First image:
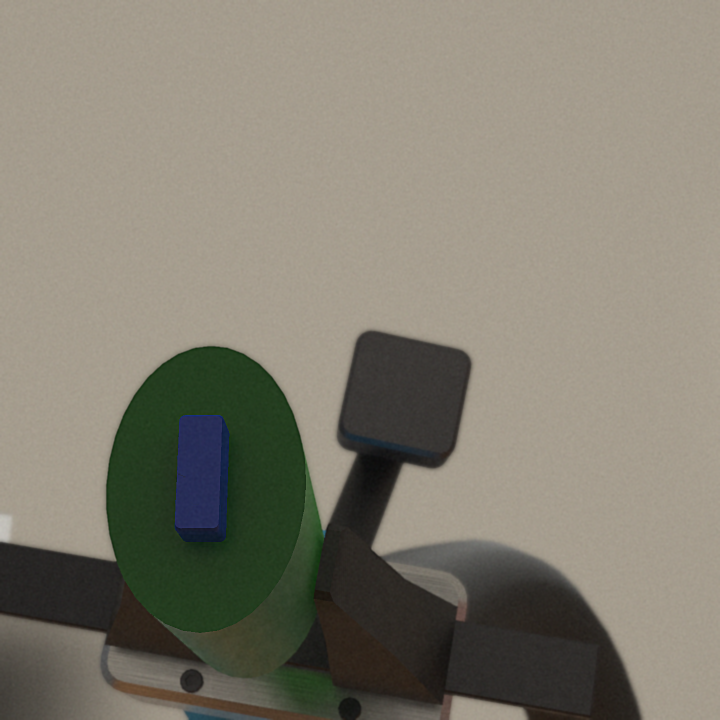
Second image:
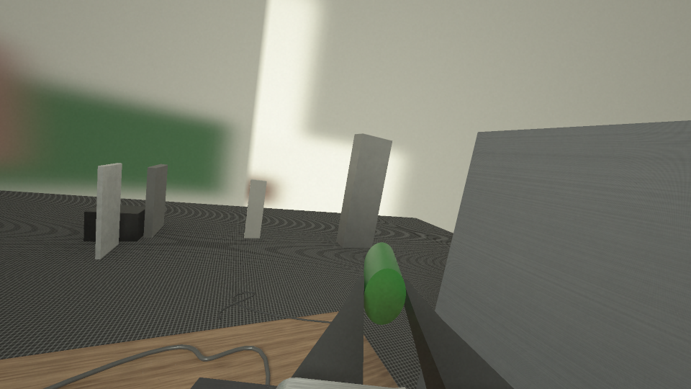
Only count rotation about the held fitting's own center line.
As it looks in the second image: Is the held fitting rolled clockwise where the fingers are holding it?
yes
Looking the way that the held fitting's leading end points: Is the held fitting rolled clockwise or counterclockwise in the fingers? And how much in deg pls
clockwise, 10 degrees
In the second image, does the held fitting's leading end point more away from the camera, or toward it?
away
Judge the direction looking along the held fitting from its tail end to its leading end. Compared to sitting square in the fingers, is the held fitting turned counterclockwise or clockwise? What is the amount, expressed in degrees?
clockwise, 10 degrees
